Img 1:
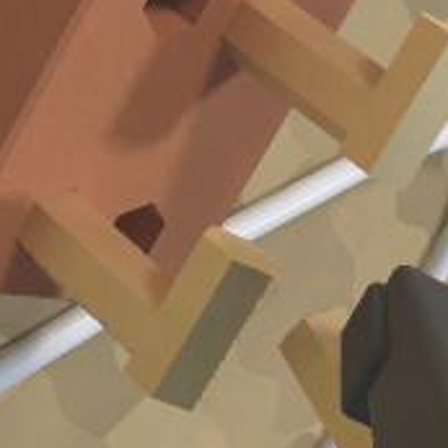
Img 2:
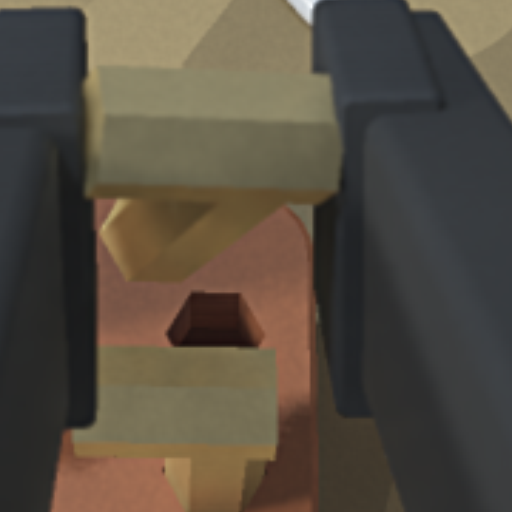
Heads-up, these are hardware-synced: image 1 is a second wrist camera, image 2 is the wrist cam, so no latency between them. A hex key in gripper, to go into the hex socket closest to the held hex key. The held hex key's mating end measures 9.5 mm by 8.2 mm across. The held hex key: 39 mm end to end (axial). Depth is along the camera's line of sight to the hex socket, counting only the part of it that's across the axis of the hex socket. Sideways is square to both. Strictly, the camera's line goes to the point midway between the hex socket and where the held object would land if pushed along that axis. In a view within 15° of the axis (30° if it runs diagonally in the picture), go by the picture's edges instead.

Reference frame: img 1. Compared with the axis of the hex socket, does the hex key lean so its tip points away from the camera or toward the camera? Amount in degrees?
away, 3°

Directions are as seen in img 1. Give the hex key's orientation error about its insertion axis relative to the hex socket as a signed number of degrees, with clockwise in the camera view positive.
-3°

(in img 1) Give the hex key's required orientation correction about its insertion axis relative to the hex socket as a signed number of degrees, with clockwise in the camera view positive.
3°

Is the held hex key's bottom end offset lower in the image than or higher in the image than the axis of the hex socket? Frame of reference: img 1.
higher

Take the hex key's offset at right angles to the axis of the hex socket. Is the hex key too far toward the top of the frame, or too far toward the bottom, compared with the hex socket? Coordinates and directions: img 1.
Too far toward the top

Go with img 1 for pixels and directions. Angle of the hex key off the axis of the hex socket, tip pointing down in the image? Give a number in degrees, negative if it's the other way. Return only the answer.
-16

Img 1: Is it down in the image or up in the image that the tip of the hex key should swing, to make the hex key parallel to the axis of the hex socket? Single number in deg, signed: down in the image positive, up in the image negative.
16
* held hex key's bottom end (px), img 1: (314, 332)
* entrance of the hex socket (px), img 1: (132, 237)
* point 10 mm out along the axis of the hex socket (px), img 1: (185, 284)
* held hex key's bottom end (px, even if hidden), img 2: (151, 235)
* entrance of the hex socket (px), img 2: (215, 334)
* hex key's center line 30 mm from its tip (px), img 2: (242, 153)
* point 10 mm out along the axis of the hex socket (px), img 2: (217, 301)
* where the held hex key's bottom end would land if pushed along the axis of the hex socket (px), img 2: (154, 335)
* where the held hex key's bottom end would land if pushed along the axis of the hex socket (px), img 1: (156, 194)
